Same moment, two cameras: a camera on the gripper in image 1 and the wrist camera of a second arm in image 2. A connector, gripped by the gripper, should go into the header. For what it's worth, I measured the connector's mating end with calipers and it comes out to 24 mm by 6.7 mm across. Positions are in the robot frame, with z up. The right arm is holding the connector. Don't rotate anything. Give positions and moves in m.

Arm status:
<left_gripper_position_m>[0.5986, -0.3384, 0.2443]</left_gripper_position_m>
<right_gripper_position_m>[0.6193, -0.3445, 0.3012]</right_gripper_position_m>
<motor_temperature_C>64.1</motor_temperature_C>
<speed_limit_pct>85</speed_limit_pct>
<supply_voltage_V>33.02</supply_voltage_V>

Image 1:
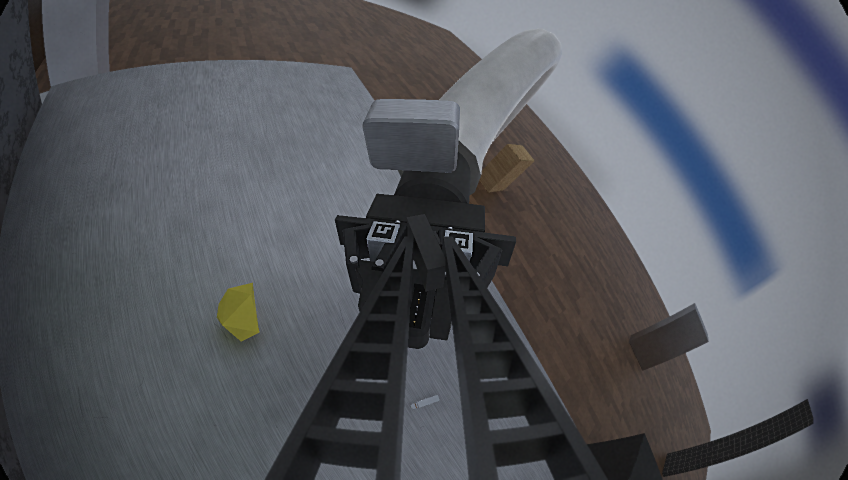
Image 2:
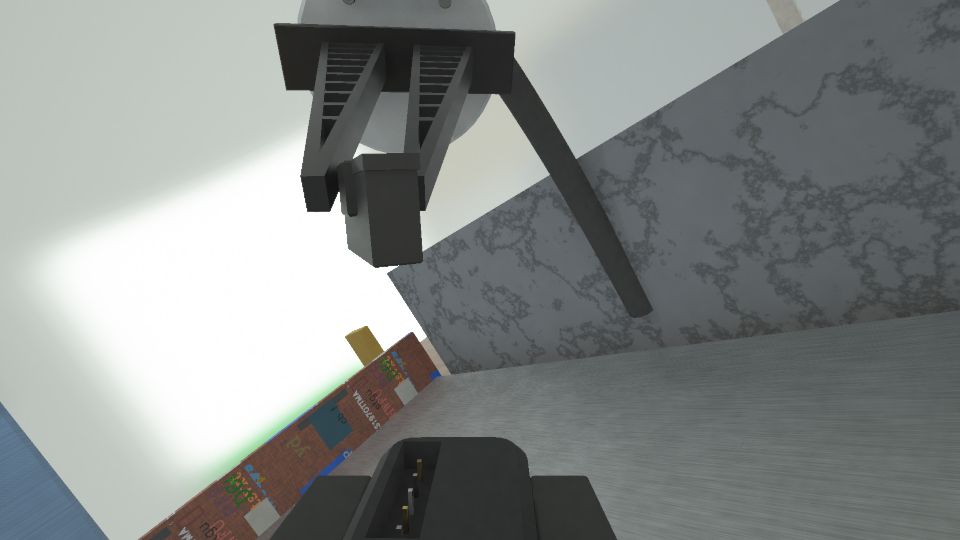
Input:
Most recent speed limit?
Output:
85%

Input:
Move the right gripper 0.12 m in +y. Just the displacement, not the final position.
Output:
[0.0000, 0.1200, 0.0000]
